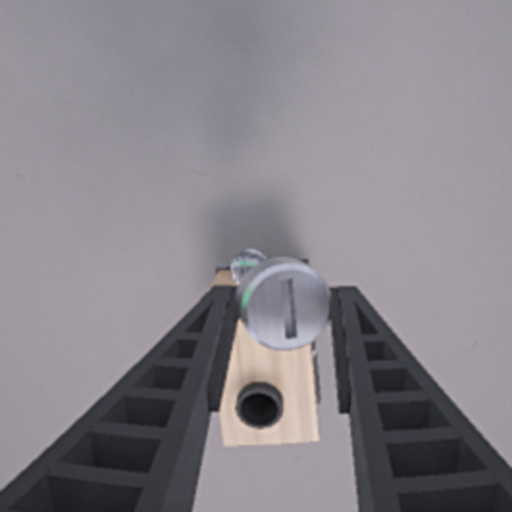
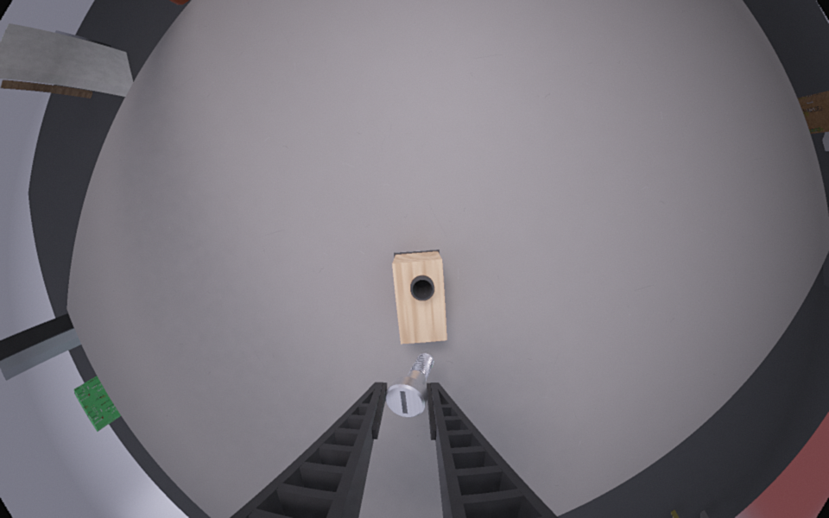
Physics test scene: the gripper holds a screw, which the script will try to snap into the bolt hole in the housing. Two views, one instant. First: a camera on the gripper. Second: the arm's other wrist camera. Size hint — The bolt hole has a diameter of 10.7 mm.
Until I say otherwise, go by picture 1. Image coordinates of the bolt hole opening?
(259, 409)
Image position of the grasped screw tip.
(248, 266)
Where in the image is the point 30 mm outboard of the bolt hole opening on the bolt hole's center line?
(251, 460)
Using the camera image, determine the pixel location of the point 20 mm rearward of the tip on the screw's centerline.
(265, 284)
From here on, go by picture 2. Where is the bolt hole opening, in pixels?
(422, 289)
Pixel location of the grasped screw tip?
(425, 360)
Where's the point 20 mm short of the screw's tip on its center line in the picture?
(416, 378)
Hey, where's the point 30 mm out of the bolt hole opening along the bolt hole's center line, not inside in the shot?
(424, 308)
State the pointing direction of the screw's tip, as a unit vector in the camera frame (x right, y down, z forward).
[0.27, -0.16, 0.95]
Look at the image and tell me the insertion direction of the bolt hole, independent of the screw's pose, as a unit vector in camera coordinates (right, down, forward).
[0.00, -0.17, 0.99]
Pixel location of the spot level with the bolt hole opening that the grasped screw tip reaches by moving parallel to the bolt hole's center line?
(425, 359)
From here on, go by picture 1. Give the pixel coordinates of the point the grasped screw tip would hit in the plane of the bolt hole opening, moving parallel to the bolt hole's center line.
(249, 265)
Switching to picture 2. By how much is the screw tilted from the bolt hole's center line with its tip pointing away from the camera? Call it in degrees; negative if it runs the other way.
1
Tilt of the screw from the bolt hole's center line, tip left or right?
right
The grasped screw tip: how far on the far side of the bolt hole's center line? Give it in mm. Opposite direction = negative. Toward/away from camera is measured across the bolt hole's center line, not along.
42.1
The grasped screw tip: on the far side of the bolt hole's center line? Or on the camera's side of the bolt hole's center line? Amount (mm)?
42.1 mm to the far side
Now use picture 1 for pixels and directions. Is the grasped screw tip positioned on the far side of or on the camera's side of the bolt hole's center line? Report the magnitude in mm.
40.6 mm to the camera's side
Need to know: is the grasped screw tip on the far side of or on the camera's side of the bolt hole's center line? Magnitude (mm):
40.6 mm to the camera's side
